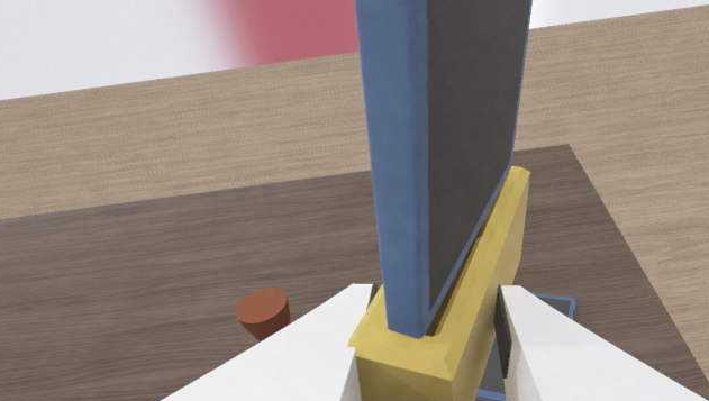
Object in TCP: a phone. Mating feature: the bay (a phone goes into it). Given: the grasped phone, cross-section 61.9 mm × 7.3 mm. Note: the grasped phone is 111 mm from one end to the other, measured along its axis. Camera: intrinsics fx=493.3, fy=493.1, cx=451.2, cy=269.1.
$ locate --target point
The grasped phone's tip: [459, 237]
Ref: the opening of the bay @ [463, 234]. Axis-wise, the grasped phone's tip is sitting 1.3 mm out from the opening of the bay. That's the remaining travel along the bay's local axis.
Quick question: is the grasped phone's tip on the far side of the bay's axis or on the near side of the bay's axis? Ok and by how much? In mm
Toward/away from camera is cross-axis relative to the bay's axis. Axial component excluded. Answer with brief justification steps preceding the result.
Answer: Leading end at [459, 237], bay at [463, 234]
Gap along the axis ≈ 1.3 mm
Pushed straight in, it lands at [459, 242]
Its miss has a component of 8.3 px to the near side
Scale that way ≈ 2.7 px/mm
Offset = 8.3 / 2.7 = 3.1 mm
Answer: Near side, 3.1 mm
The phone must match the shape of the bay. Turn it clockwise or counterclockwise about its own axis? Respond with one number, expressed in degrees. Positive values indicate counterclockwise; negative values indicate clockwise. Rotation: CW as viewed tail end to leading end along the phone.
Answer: 3
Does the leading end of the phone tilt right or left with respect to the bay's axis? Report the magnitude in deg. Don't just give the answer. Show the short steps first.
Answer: Leading end at [459, 237]
30 mm back along its center line: [466, 114]
If it were straight, that would be at [460, 111]
The difference has a component of 5.9 px right
At about 5.41 px/mm, that's 5.9 / 5.41 = 1.1 mm
Its tail end leans asin(1.1 / 30) = 2° that way, so its leading end points left
Answer: Left, 2 deg
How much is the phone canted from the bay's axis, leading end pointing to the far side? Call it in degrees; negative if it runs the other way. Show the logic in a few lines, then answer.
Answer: Leading end at [459, 237]
30 mm back along its center line: [466, 114]
If it were straight, that would be at [460, 111]
The difference has a component of 2.8 px to the near side
At about 2.34 px/mm, that's 2.8 / 2.34 = 1.2 mm
Its tail end leans asin(1.2 / 30) = 2° that way, so its leading end points to the far side
Answer: 2
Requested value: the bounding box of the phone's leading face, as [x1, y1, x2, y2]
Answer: [394, 168, 506, 338]
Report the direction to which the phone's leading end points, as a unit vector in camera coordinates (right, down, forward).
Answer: [-0.03, 0.71, 0.70]
